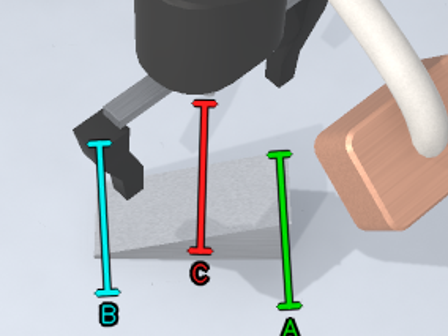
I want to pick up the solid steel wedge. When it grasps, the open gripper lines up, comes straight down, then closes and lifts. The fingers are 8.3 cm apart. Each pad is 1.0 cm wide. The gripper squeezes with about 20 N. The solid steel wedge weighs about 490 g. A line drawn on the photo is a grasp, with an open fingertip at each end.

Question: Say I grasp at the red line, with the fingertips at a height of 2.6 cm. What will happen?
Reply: The fingers miss it, and close on air.
